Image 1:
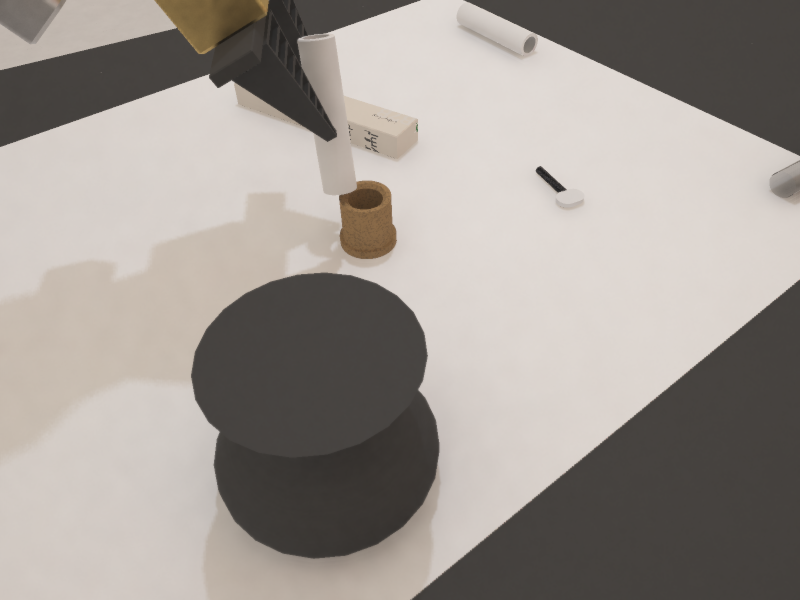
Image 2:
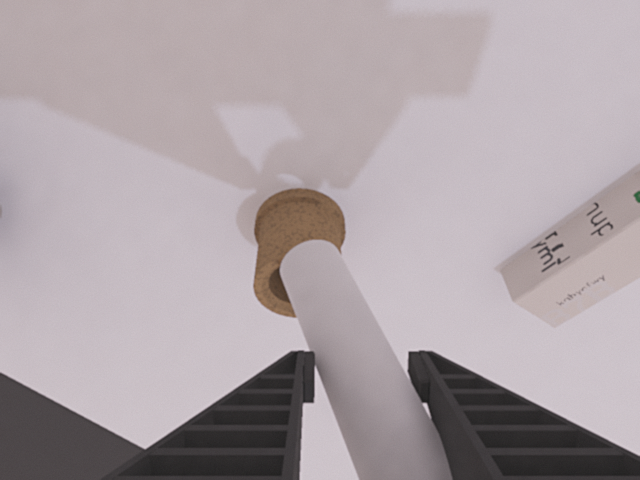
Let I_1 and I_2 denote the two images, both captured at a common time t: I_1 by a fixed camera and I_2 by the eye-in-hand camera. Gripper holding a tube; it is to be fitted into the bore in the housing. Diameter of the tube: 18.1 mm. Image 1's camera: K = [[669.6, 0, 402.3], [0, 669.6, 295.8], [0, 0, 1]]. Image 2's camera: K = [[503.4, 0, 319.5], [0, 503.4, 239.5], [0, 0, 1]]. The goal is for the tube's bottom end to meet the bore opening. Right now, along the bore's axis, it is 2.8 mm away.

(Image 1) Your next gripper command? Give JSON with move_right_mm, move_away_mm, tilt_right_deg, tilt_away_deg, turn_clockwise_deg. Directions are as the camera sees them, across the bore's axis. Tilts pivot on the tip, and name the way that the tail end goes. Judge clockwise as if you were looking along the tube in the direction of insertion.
{"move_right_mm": 12.8, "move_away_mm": -4.2, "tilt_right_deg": 3, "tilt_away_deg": -17, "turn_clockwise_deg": 0}
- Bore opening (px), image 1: [365, 196]
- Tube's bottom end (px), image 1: [340, 189]
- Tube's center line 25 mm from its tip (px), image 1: [332, 143]
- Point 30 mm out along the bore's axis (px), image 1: [361, 147]
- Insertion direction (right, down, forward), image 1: [0.02, 0.70, 0.72]
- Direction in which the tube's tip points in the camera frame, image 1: [0.11, 0.87, 0.48]
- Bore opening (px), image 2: [298, 288]
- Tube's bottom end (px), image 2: [310, 265]
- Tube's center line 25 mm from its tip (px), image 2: [339, 327]
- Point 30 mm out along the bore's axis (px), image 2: [295, 372]
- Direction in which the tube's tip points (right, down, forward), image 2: [-0.30, -0.59, 0.75]
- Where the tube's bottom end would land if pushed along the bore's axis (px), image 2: [310, 258]
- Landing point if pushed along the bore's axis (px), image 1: [340, 193]
